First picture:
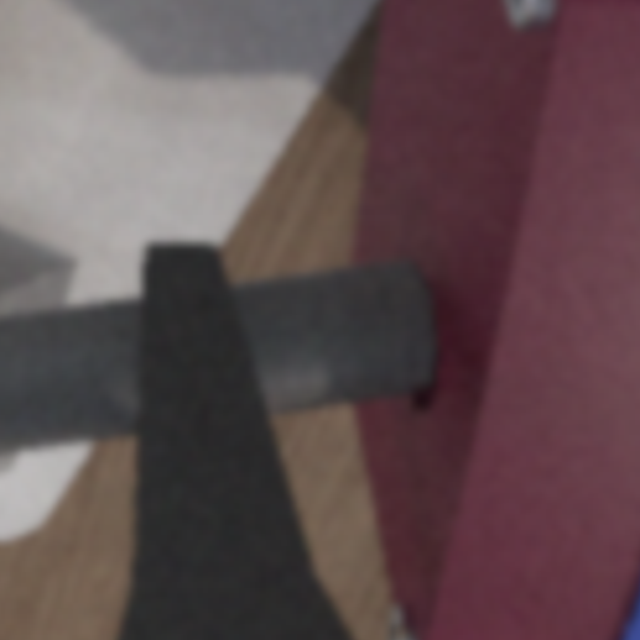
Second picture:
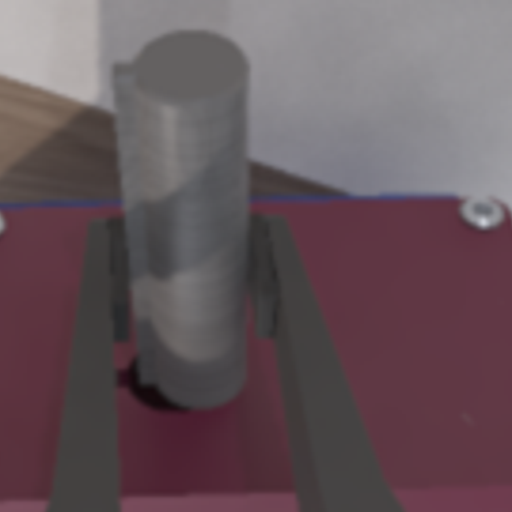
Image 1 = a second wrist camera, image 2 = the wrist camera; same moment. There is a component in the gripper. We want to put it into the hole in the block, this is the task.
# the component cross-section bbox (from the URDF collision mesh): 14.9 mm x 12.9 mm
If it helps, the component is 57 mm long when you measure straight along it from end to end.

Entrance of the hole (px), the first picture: (423, 350)
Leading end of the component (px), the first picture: (421, 321)
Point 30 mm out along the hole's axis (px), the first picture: (133, 355)
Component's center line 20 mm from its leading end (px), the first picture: (228, 348)
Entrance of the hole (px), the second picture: (171, 377)
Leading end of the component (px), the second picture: (200, 373)
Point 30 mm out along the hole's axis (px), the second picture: (176, 217)
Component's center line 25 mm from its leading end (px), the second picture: (196, 257)
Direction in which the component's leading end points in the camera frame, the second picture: [0.06, 0.66, 0.75]
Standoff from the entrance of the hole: 0.9 mm
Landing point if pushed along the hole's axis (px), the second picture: (200, 377)
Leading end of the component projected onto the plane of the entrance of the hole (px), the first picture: (429, 320)
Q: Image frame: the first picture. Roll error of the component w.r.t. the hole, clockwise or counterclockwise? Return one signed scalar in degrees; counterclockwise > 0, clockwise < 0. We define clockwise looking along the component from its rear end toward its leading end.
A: 0
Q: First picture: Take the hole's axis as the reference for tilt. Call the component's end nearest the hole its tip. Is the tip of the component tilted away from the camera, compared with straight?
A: Yes
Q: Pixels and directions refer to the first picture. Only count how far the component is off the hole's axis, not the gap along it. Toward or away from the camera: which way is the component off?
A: Toward the camera
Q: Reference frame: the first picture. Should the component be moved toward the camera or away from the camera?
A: away from the camera
